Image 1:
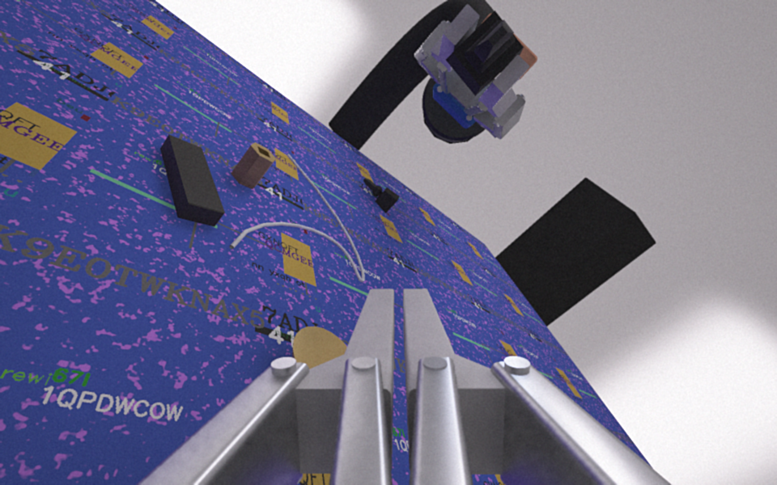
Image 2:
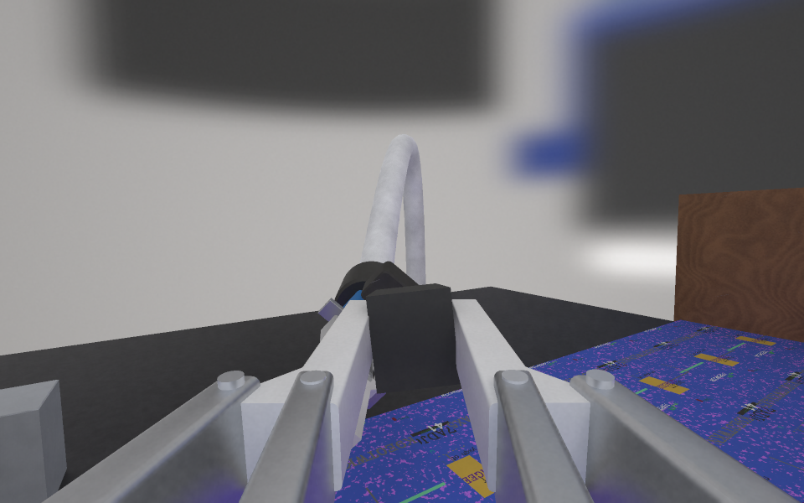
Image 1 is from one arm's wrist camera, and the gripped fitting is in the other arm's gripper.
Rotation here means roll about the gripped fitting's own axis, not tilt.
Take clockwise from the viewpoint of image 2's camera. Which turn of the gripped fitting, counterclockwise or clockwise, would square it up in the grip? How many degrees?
clockwise, 5 deg

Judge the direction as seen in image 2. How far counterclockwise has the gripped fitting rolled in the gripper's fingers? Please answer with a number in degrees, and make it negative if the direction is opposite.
5

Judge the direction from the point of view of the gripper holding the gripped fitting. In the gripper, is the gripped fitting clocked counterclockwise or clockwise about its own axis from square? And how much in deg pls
counterclockwise, 5 deg
